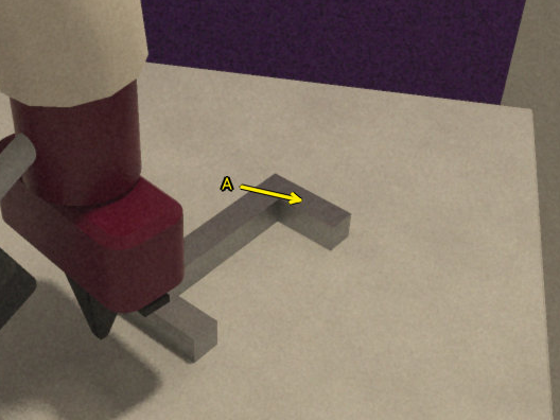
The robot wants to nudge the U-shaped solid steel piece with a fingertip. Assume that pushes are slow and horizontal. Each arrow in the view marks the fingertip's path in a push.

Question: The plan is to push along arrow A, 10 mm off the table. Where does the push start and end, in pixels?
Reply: From (241, 186) to (299, 200)

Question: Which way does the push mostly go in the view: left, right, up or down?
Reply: right

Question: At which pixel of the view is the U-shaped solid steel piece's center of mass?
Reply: (225, 252)

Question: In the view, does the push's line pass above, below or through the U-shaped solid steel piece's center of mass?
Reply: Above it

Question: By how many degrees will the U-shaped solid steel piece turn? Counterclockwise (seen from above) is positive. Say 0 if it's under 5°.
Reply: -15
